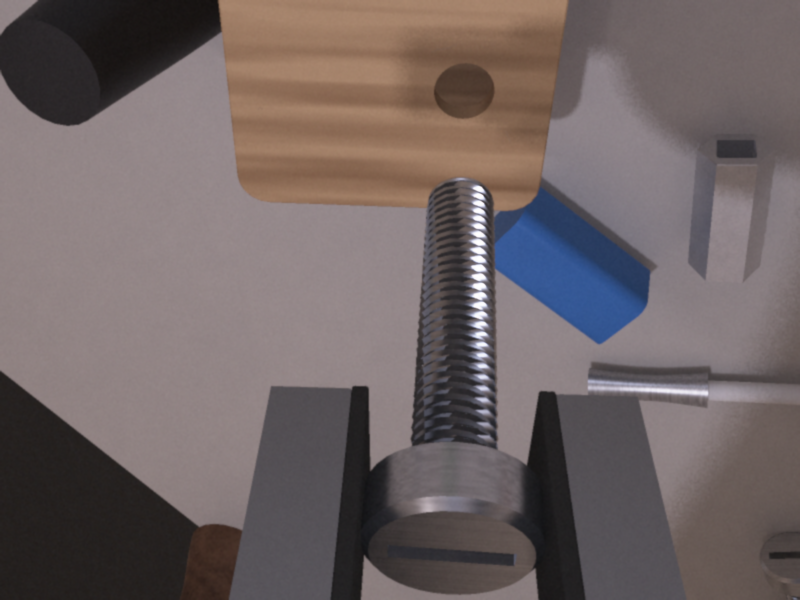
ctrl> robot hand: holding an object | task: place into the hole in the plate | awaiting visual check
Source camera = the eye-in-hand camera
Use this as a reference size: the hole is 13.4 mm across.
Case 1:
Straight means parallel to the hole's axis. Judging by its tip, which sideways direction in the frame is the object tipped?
Right

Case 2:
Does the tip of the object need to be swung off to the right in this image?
No.

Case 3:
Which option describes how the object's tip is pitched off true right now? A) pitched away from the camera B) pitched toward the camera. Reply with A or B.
B

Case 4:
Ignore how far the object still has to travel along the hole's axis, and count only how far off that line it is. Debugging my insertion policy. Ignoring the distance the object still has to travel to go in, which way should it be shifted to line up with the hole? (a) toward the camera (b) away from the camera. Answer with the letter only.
b

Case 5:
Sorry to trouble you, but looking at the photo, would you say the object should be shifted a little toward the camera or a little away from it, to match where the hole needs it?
away

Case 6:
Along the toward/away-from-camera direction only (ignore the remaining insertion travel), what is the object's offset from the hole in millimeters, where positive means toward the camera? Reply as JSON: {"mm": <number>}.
{"mm": 3.2}

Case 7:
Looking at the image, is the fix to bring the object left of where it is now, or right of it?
The fix is to bring it right.

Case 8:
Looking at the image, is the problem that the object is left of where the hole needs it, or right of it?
It's left of it.
